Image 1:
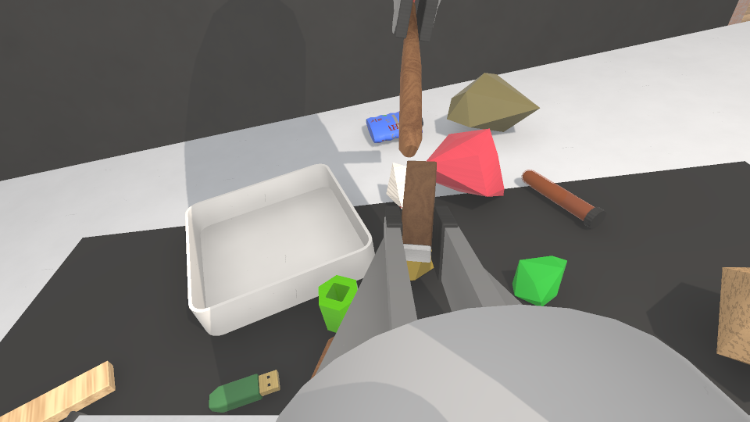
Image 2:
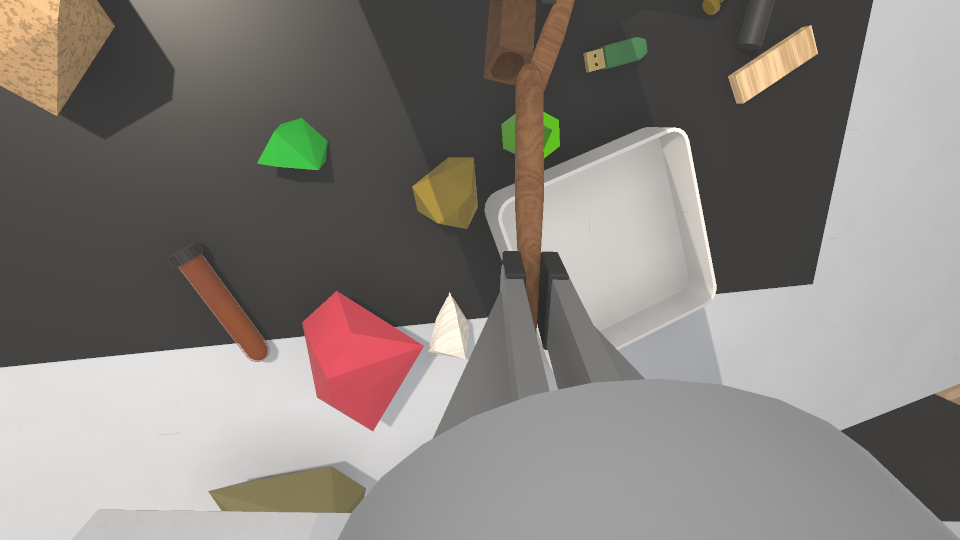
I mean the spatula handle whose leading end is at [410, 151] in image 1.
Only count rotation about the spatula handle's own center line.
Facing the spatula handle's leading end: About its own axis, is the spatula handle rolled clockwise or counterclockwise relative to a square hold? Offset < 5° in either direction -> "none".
none
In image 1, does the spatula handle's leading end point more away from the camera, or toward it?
toward
